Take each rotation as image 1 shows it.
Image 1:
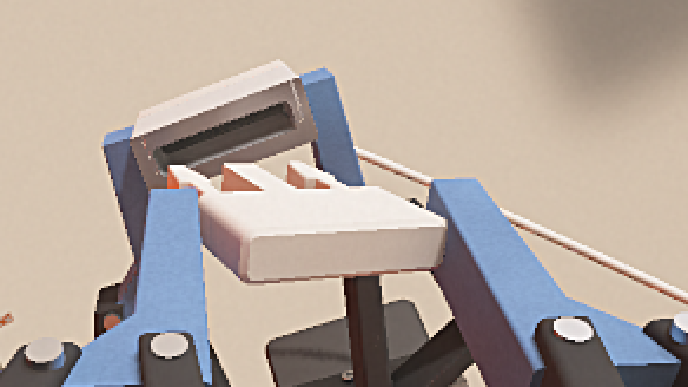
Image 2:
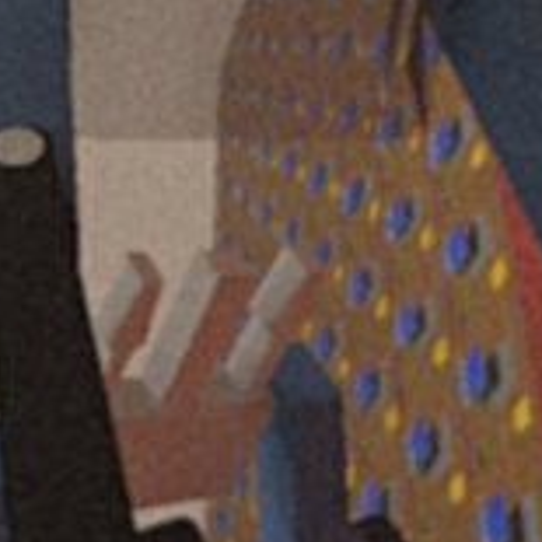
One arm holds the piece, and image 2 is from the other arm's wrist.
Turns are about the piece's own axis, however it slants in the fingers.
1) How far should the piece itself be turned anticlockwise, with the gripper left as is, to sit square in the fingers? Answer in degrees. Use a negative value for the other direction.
+5

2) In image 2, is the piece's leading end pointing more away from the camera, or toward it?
toward
